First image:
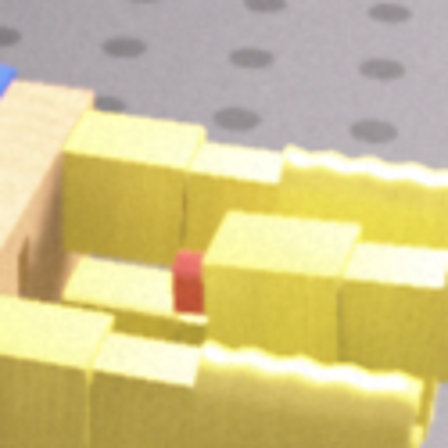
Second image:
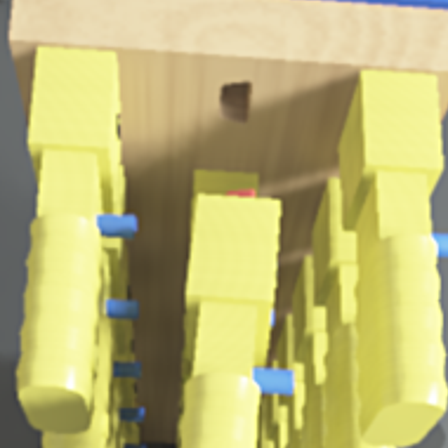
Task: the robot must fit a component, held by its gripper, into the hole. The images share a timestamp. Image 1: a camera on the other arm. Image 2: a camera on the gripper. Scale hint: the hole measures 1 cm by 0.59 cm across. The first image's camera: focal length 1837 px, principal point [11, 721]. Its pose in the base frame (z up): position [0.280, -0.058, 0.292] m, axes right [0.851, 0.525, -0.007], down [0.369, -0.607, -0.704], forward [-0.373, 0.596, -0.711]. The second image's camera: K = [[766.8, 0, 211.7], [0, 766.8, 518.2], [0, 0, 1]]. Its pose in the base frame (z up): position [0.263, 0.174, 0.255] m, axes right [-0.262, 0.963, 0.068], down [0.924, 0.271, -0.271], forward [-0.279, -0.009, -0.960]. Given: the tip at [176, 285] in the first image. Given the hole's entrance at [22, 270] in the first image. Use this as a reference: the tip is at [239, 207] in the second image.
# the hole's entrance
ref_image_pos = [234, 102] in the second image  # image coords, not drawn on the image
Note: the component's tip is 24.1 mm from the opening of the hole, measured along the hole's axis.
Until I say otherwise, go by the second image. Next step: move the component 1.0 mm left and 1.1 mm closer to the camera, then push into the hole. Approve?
Not yet. That move goes the wrong way. Tilt the component's back end 4° right and 6° farther from the camera, pivoting on its tip. Roll it 4° clockwise, as seen from its back end. Move the component 1.0 mm left and 1.1 mm farther from the camera. Then guide it straight in.
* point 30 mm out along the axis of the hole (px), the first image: [211, 301]
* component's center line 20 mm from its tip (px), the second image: [231, 299]
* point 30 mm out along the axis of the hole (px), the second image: [233, 240]
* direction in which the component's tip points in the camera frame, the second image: [0.08, -0.92, 0.37]
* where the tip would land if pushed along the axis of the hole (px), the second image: [240, 97]
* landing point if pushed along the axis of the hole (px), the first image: [24, 260]
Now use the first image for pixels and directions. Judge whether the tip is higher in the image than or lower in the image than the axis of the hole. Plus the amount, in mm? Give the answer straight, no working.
1.5 mm higher
